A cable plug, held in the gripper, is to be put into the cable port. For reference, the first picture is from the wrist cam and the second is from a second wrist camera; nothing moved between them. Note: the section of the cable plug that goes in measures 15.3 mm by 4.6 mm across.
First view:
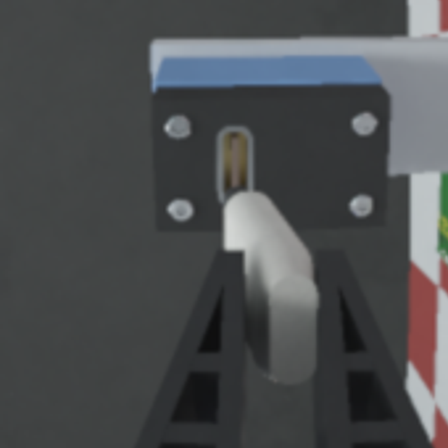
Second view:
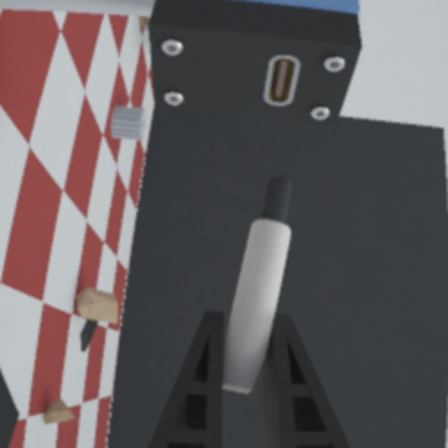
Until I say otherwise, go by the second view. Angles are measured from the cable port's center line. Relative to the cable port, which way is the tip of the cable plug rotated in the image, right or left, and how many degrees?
Right, 8.6 degrees

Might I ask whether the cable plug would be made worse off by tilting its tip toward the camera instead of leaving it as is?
Yes
